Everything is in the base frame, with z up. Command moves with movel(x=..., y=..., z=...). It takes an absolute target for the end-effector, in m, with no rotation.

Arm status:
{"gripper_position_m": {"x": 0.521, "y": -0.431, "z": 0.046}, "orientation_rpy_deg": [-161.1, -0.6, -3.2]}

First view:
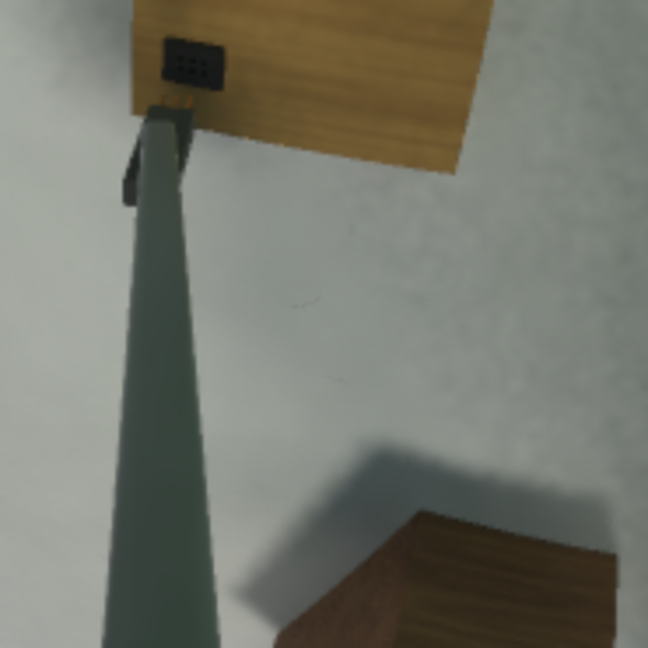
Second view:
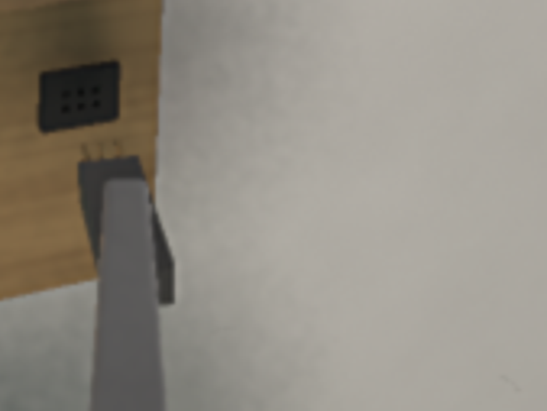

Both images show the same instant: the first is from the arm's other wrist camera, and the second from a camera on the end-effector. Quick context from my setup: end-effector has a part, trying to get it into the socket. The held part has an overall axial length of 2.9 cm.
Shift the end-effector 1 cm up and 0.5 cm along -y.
movel(x=0.521, y=-0.436, z=0.056)
